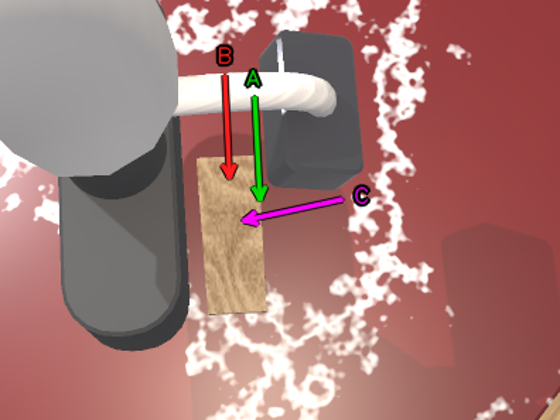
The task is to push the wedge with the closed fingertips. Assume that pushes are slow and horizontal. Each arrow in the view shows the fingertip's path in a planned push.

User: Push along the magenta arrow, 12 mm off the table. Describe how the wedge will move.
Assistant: It slides along with almost no turn.
